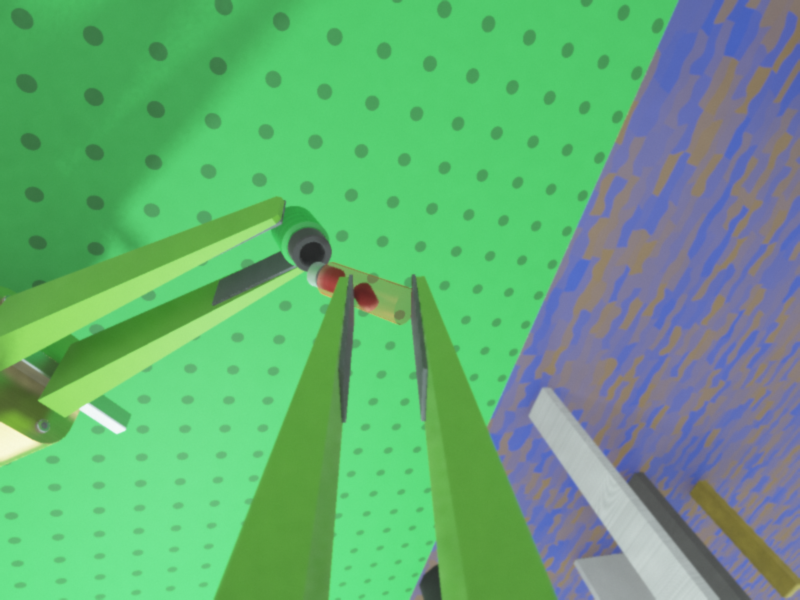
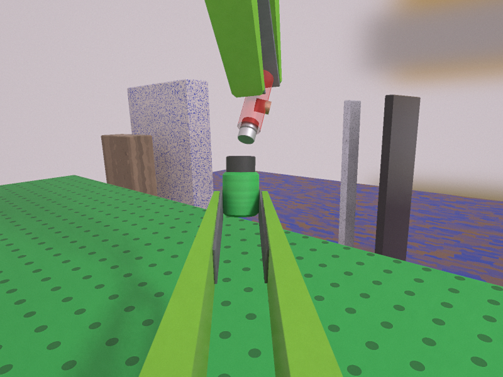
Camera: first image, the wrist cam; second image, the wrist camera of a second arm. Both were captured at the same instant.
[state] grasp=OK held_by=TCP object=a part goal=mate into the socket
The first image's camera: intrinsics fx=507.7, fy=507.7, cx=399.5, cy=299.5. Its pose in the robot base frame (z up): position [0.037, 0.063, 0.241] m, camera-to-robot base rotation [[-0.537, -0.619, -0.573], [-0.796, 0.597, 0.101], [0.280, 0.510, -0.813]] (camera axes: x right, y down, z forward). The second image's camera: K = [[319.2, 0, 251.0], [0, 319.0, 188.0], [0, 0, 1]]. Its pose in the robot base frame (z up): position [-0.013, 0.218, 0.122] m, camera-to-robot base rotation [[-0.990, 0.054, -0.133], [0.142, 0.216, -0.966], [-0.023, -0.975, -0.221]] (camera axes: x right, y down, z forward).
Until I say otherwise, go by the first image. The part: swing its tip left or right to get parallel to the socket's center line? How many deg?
29° right
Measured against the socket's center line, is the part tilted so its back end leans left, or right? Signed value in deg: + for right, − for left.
29
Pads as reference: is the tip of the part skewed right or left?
Left
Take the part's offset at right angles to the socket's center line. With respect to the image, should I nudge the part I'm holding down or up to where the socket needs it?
up
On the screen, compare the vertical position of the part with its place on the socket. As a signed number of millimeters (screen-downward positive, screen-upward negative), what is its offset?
+3 mm
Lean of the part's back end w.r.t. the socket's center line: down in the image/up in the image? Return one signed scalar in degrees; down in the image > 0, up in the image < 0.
0
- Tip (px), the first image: x=315, y=273
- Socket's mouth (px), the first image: x=312, y=254
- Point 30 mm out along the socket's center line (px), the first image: x=346, y=300
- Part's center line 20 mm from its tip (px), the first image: x=369, y=293
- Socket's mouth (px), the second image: x=240, y=156
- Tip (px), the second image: x=245, y=139
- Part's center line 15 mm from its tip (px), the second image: x=254, y=108
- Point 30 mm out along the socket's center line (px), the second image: x=240, y=80
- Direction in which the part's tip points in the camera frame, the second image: [-0.22, 0.90, -0.37]
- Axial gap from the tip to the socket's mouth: 6 mm
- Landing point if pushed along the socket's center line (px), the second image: x=245, y=156
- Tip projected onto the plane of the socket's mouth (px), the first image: x=309, y=264
